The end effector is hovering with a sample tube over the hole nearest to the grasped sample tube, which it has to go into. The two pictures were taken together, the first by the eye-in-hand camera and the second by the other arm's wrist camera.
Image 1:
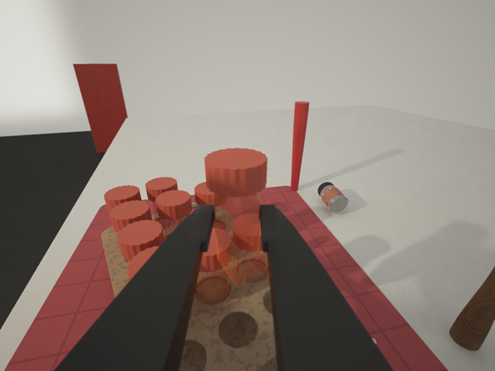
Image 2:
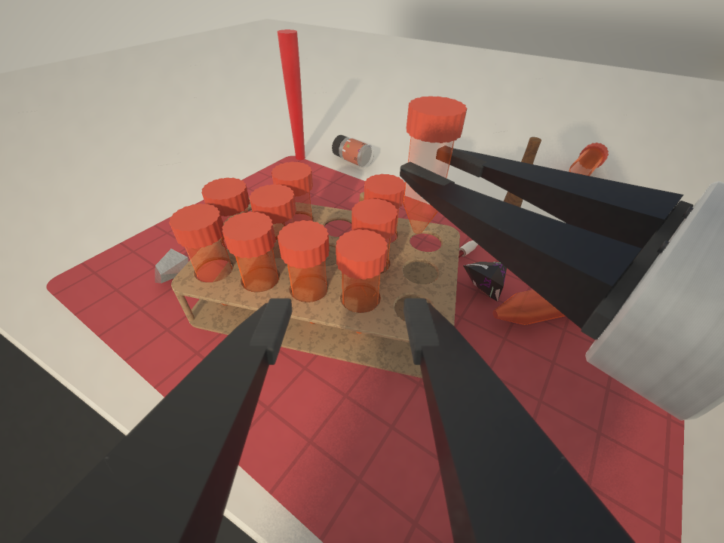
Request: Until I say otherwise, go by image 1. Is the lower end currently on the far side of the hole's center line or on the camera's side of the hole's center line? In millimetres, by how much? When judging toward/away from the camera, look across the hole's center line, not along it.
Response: 8.7 mm to the far side
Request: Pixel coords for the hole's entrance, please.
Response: (238, 326)
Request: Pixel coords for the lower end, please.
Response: (238, 281)
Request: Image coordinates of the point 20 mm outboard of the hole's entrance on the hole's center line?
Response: (237, 306)
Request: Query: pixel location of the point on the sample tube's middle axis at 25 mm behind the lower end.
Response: (237, 251)
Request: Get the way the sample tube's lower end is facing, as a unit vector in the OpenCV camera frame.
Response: [0.00, 0.90, 0.44]
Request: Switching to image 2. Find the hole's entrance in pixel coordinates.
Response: (420, 270)
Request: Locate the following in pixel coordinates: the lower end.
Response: (417, 231)
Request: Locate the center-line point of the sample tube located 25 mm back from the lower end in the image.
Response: (422, 201)
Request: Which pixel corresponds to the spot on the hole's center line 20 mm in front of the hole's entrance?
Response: (424, 250)
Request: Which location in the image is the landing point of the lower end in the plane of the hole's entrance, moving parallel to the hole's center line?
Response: (412, 264)
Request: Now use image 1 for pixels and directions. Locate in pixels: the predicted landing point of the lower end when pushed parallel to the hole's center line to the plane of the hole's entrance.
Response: (239, 315)
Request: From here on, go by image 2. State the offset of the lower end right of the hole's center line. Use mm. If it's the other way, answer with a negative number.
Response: -6.9
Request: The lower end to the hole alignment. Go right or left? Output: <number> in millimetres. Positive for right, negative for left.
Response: 6.9
